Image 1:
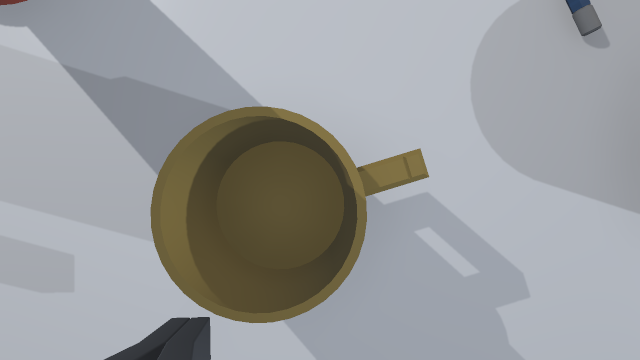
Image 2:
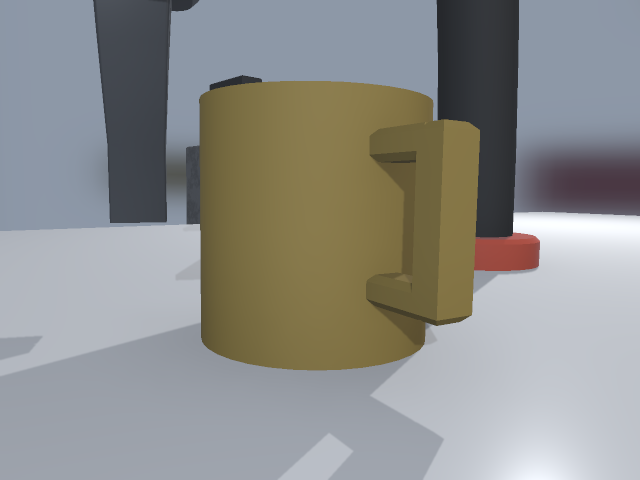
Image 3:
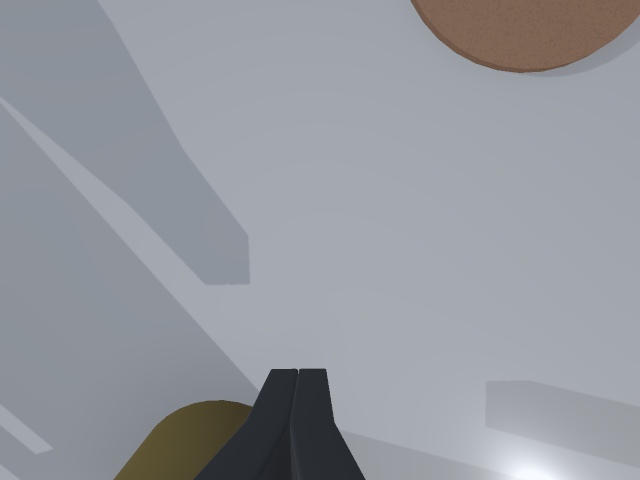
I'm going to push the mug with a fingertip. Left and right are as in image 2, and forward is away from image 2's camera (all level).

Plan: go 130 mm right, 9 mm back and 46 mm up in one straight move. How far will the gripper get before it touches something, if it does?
About 19 mm
